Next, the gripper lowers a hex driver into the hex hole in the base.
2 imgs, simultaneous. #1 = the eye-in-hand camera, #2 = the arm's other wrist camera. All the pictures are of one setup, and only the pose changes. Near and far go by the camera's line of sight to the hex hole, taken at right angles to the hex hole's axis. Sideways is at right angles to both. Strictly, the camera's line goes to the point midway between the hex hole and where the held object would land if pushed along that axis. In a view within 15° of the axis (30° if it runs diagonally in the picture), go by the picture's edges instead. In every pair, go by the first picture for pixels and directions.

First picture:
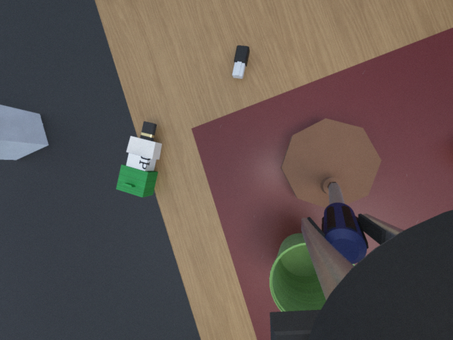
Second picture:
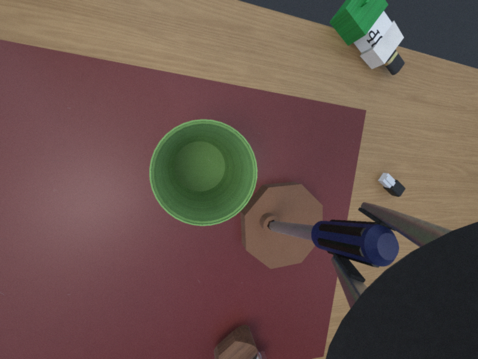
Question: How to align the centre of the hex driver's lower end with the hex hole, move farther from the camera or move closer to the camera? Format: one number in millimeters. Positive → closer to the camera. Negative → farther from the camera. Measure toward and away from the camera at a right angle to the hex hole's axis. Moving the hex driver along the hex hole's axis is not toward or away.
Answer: 0

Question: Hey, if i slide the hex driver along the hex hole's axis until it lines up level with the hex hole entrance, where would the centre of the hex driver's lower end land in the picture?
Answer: [333, 186]

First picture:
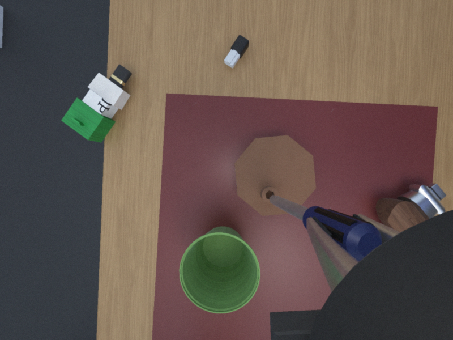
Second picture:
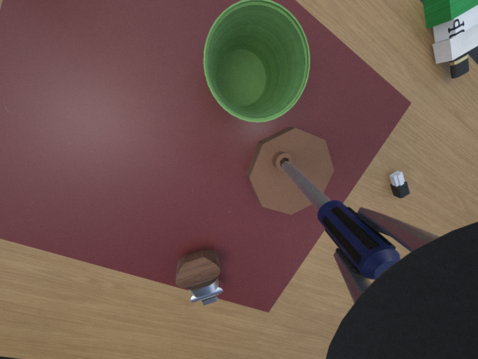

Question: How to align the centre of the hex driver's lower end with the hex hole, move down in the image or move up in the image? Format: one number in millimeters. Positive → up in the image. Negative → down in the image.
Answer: +3

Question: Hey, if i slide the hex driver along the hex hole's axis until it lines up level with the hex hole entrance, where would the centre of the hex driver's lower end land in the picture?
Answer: [271, 197]

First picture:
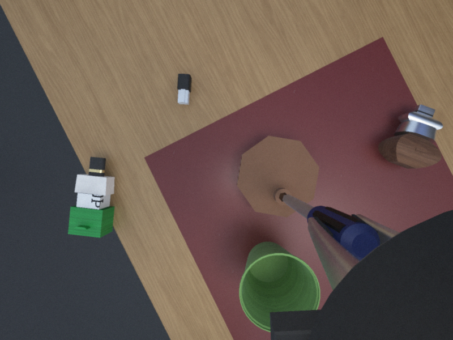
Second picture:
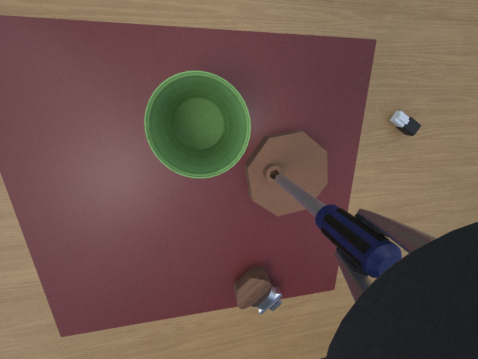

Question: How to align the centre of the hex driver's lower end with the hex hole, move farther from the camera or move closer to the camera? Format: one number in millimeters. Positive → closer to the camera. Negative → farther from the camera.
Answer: 0

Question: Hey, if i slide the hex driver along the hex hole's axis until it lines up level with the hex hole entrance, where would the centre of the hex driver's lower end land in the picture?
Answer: [283, 196]
